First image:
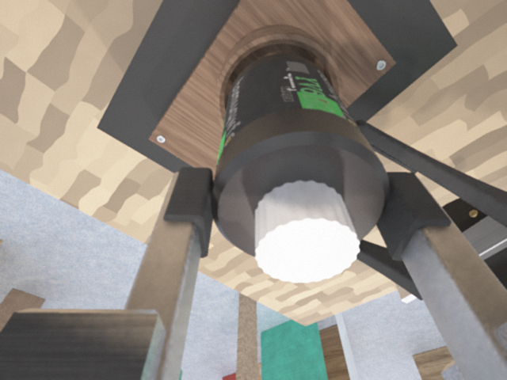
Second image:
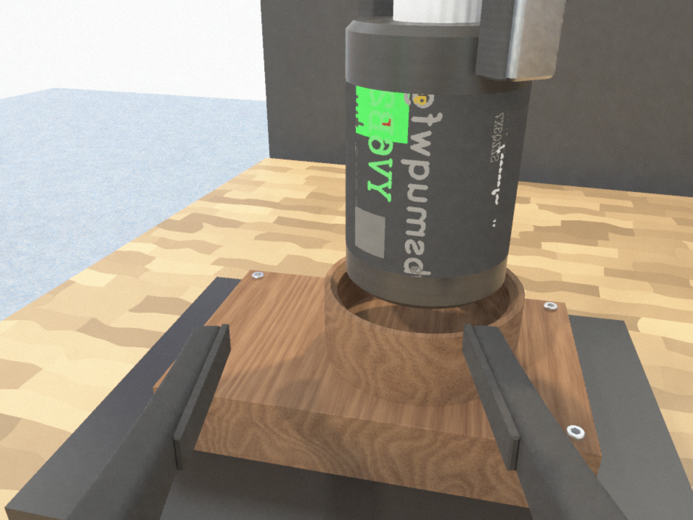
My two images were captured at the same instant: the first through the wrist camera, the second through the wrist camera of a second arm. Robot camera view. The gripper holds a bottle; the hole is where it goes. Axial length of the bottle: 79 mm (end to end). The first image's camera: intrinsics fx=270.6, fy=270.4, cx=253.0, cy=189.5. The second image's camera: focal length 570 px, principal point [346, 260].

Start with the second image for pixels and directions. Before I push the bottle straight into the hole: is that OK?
Yes. It's lined up and straight, so slide it straight in.
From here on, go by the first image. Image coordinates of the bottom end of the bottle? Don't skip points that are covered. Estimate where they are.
[278, 107]
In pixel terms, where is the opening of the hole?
[278, 105]
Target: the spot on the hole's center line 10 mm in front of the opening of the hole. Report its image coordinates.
[280, 114]
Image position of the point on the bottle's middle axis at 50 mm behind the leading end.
[291, 174]
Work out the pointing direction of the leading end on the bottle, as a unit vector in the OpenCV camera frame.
[-0.01, -0.64, 0.77]
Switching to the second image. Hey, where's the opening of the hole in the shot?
[422, 282]
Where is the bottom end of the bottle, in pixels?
[423, 272]
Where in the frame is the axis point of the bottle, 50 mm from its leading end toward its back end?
[435, 94]
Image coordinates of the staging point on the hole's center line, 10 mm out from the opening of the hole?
[424, 251]
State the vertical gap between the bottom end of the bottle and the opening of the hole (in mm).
3 mm
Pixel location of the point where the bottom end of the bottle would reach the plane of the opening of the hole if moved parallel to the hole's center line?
[423, 282]
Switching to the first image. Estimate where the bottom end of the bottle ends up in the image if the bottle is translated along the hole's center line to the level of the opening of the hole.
[278, 104]
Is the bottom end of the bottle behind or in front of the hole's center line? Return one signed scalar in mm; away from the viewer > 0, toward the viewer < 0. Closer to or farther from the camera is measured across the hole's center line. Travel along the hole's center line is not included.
0
